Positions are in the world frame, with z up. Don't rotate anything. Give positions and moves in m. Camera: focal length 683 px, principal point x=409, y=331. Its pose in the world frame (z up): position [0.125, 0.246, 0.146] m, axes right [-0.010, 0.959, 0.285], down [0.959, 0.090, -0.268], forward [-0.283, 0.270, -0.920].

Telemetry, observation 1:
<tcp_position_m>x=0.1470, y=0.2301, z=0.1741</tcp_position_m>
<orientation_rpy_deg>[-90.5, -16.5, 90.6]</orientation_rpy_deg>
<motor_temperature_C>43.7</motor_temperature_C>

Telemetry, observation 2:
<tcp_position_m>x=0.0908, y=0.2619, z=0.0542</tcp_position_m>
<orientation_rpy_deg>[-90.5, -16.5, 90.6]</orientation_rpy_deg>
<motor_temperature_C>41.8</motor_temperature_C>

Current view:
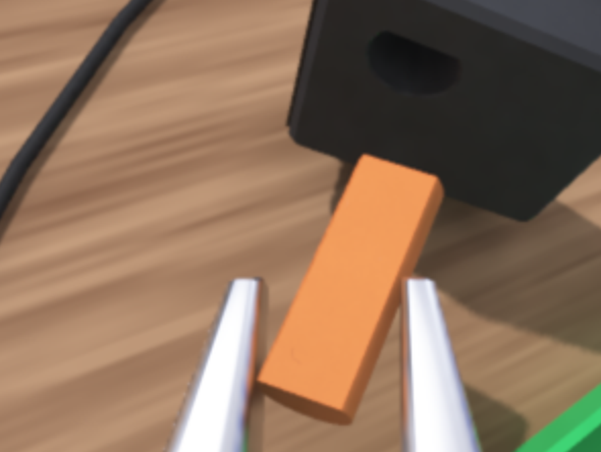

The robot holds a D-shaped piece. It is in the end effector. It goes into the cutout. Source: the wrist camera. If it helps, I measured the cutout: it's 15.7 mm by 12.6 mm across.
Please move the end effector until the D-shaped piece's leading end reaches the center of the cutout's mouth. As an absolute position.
x=0.0688, y=0.2639, z=0.0542
